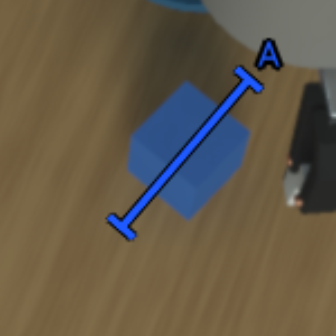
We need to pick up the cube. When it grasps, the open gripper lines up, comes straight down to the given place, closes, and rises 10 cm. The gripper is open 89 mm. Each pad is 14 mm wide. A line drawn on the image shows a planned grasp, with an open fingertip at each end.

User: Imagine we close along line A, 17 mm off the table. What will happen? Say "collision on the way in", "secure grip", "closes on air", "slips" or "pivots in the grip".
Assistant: secure grip
